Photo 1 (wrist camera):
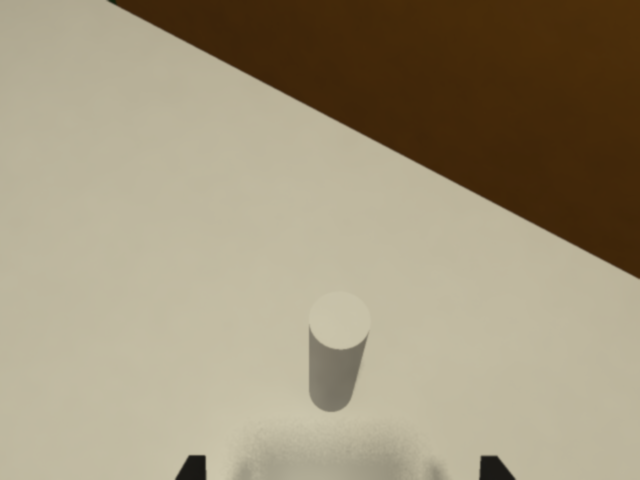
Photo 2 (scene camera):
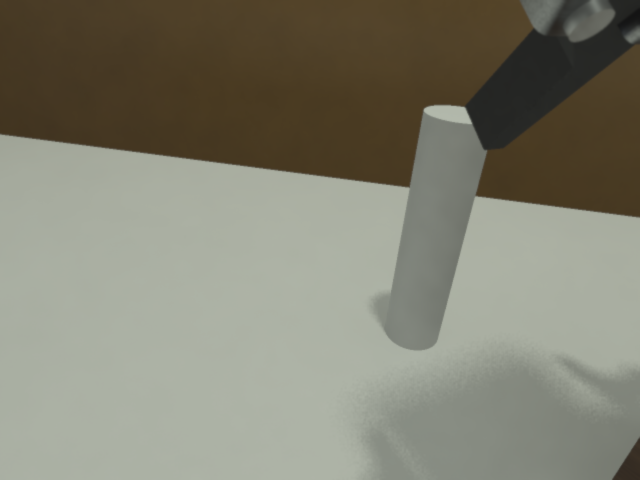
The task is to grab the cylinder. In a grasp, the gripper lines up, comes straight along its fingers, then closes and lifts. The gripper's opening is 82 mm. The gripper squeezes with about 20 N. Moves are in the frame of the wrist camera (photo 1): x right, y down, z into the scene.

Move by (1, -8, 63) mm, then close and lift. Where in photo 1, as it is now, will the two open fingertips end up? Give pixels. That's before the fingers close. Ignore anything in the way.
(240, 385) and (434, 385)

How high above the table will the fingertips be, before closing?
61 mm

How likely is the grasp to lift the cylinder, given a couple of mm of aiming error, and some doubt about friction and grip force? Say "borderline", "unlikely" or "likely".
unlikely

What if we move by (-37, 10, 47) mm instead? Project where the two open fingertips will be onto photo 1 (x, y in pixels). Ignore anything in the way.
(137, 442) and (347, 442)
